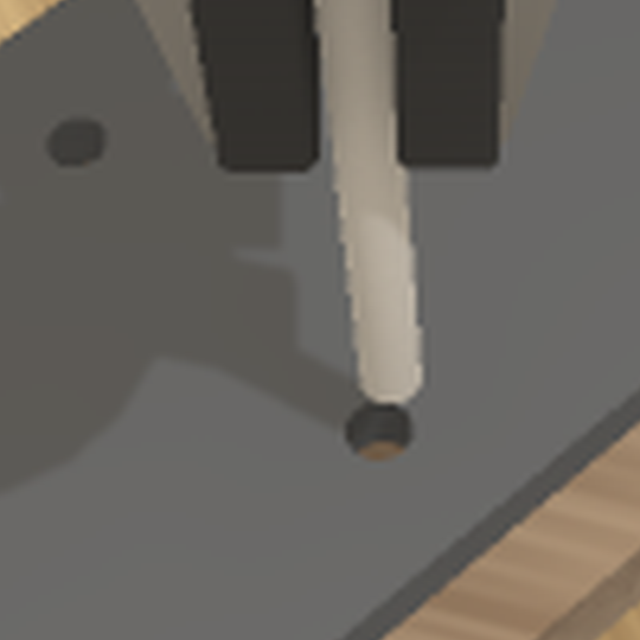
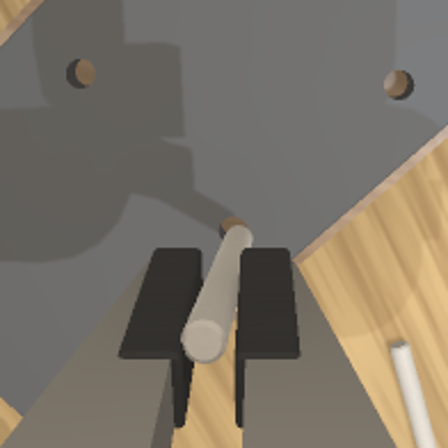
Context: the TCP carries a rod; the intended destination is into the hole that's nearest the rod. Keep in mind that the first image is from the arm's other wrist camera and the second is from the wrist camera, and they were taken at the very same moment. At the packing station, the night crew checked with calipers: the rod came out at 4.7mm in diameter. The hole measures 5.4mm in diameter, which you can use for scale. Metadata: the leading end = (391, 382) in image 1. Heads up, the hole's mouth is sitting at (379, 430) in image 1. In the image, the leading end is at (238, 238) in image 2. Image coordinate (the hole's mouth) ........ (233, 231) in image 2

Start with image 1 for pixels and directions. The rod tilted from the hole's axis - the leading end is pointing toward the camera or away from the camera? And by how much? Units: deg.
5.2° toward
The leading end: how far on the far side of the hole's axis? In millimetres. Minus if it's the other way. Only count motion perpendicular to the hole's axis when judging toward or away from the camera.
0
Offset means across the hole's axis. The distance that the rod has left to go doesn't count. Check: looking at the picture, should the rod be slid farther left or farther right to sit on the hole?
Farther left
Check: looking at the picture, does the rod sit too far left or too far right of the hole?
Too far right
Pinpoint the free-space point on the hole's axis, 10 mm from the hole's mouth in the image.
(373, 369)
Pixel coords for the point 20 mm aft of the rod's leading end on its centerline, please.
(375, 222)
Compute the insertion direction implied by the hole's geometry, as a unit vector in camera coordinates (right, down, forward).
[0.02, 0.33, 0.94]
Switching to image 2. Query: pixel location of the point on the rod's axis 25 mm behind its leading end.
(228, 269)
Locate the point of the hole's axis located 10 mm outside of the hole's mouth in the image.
(230, 246)
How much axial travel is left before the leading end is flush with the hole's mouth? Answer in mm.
7 mm
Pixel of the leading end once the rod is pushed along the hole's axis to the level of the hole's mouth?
(240, 228)
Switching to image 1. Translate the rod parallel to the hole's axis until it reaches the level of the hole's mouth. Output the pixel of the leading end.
(395, 424)
